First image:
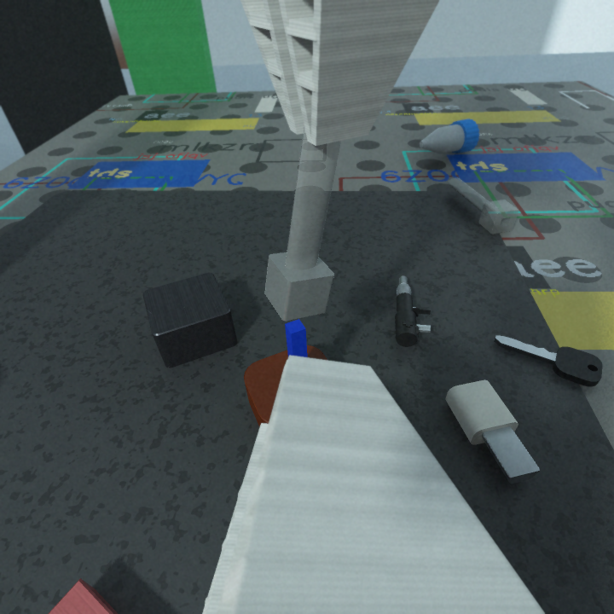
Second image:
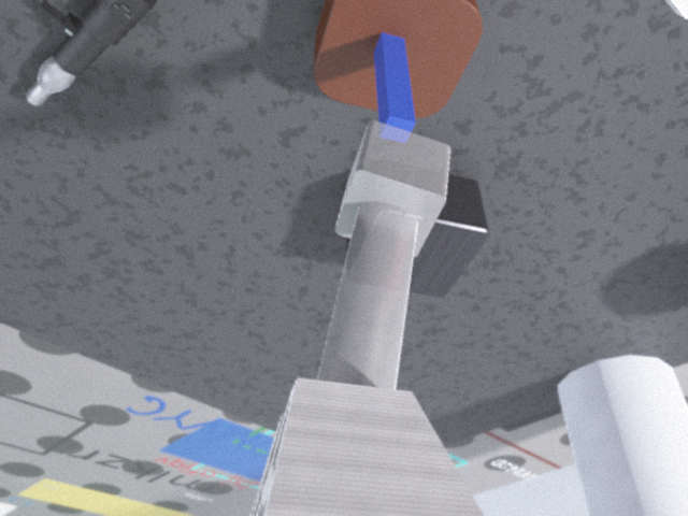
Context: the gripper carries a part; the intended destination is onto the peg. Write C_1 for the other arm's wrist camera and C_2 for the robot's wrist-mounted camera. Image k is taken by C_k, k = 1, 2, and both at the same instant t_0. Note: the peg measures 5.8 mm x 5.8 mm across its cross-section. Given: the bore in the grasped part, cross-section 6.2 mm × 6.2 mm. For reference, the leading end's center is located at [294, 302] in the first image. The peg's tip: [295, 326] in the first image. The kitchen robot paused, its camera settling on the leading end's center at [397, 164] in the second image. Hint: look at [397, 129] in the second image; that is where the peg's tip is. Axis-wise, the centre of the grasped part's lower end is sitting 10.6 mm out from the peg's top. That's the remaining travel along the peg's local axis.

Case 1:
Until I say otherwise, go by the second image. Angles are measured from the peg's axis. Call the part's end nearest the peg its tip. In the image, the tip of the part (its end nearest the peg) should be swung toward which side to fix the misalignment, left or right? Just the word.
left
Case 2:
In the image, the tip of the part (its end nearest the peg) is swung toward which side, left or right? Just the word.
right
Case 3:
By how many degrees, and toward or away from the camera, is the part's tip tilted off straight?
6.1 degrees, away from the camera.
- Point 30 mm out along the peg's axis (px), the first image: [289, 256]
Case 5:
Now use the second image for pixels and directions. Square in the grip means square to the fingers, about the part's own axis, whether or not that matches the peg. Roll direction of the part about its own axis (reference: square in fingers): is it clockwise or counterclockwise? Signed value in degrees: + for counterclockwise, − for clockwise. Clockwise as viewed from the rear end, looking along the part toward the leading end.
0.2
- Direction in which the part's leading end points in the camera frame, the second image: [0.17, -0.71, 0.68]
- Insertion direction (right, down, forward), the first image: [0.04, 0.75, 0.66]
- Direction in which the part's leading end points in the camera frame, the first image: [-0.15, 0.79, 0.60]
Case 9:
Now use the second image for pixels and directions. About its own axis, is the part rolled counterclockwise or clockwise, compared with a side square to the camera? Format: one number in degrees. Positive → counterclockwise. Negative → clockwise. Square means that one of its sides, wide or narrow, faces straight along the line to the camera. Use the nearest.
-9.9
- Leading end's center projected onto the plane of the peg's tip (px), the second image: [394, 130]
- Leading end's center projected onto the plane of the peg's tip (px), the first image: [296, 325]
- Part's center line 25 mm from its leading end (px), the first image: [305, 238]
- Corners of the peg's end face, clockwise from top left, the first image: [284, 323], [299, 318], [305, 328], [291, 333]
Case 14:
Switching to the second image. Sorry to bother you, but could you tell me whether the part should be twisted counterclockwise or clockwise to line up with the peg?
Clockwise
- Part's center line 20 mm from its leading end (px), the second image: [384, 233]
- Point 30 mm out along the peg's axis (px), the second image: [409, 237]
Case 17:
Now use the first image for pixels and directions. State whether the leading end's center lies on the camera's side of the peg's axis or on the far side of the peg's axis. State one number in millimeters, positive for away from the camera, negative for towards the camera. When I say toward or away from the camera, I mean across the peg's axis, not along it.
1
